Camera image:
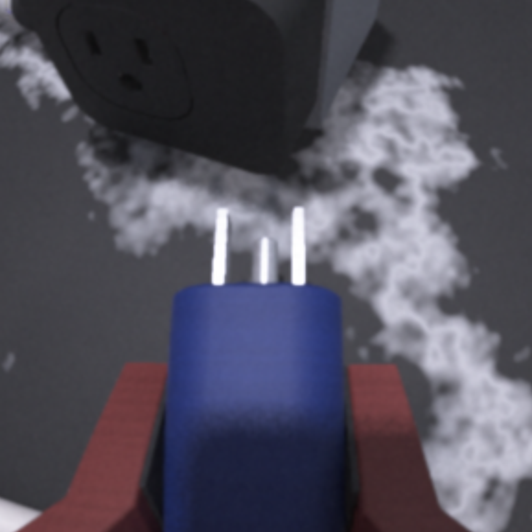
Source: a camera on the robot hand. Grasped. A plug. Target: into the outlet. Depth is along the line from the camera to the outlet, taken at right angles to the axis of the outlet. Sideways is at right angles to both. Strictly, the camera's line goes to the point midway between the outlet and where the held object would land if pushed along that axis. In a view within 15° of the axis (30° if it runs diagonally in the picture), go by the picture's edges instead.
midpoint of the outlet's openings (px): (123, 65)
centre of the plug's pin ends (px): (263, 227)
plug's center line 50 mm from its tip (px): (259, 513)
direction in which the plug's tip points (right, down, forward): [0.00, -0.96, 0.28]
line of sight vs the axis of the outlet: 60 degrees
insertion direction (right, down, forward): [0.37, -0.89, 0.25]
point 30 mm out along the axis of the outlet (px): (40, 185)
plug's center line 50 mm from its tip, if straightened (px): (149, 486)
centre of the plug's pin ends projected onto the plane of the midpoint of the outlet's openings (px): (302, 148)

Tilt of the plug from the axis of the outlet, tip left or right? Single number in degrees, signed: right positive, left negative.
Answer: -19

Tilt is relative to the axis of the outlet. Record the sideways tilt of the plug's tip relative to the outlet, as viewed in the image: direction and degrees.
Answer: Left, 19°

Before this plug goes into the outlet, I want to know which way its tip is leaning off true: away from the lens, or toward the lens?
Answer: Away from the lens

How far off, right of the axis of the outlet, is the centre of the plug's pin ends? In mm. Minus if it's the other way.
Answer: 40.0

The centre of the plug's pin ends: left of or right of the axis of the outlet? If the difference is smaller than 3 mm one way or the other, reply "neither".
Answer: right
